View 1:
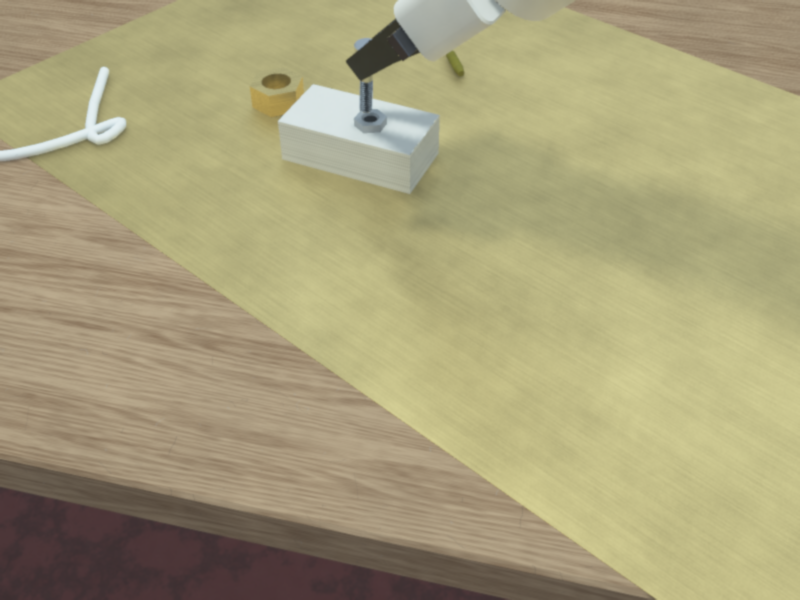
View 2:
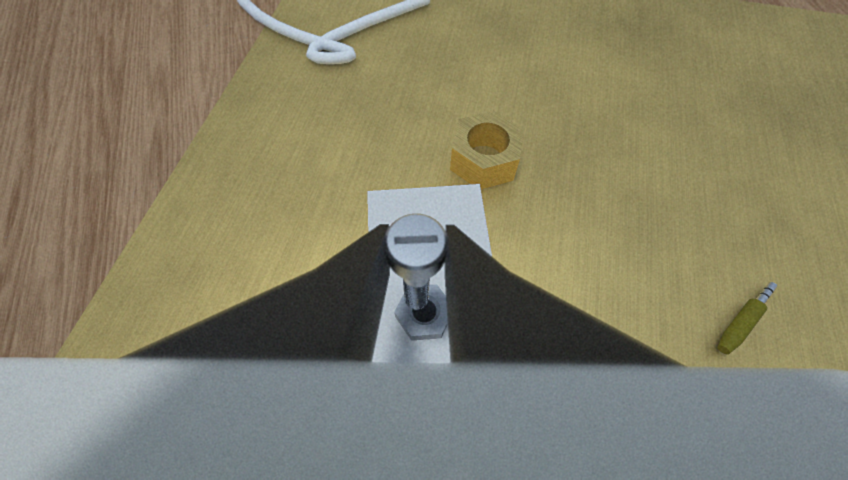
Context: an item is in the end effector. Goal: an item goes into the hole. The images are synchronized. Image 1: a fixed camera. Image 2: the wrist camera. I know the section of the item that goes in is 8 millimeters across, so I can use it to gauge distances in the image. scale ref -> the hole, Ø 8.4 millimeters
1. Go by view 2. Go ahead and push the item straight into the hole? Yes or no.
No. Tilt the item's top 3° away from the camera, pivoting on its leading end. Shift the item 3 mm right and 1 mm toward the camera. Then slide it straight in.
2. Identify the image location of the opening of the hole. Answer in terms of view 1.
(370, 117)
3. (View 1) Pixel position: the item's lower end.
(365, 109)
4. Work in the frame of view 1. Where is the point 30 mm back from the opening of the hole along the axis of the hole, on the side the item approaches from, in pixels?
(369, 74)
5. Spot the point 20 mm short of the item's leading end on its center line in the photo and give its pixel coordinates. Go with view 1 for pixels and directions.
(366, 81)
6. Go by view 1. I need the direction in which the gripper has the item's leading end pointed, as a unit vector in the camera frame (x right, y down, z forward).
[-0.04, 0.70, 0.71]
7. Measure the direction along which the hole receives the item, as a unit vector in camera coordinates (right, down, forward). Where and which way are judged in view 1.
[0.00, 0.71, 0.70]
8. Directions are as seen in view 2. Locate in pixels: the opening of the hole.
(424, 309)
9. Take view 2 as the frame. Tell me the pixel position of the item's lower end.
(416, 298)
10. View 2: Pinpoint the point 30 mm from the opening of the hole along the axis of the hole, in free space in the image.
(424, 272)
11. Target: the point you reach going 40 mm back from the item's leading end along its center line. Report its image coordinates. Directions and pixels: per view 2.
(416, 247)
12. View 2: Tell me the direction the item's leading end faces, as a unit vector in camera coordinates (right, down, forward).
[-0.01, 0.44, 0.90]
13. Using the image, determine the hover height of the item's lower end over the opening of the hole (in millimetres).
6 mm
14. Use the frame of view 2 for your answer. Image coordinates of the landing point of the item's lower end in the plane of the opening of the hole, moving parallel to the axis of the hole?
(416, 305)
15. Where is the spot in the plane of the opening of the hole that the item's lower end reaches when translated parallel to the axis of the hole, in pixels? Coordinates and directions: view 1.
(366, 118)
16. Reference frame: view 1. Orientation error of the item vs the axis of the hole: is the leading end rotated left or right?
Left
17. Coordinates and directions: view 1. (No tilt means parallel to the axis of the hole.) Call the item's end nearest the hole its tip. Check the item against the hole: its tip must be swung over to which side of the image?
Right
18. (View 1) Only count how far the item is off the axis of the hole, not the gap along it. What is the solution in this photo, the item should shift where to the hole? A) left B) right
B
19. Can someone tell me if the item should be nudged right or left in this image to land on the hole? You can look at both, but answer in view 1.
It should be nudged right.
